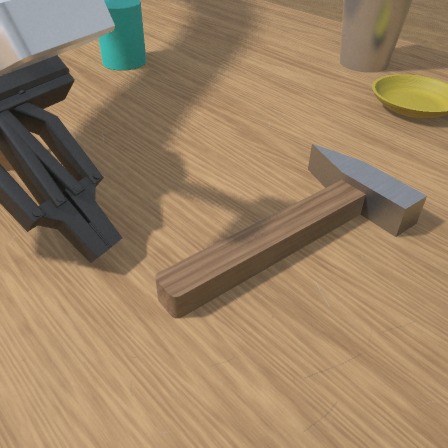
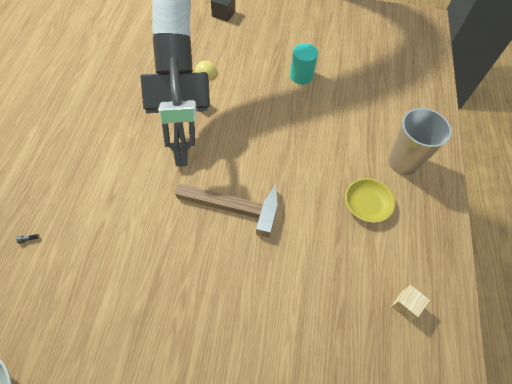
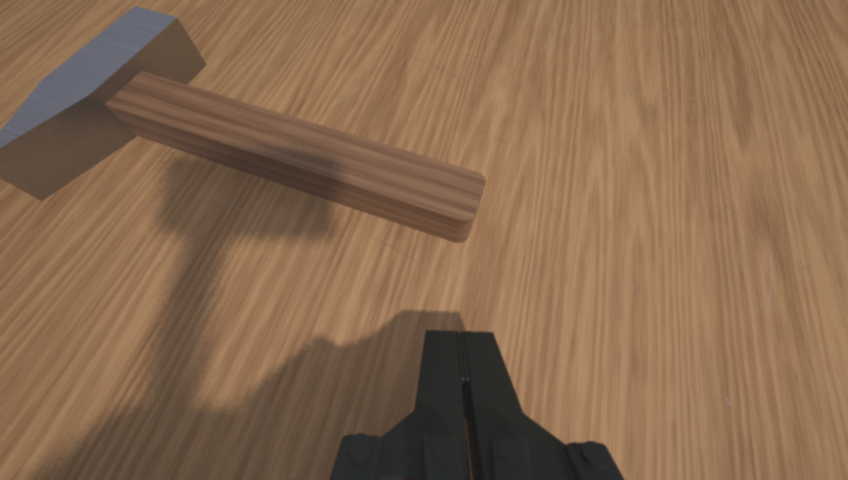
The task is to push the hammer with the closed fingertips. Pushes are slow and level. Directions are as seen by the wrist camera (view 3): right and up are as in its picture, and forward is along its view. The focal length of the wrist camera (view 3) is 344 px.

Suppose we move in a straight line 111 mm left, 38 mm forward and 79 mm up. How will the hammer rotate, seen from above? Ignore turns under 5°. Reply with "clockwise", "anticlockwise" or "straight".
anticlockwise

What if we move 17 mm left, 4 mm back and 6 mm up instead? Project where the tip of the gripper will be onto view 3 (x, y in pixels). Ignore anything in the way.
(399, 333)

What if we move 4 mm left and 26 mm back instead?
(452, 388)
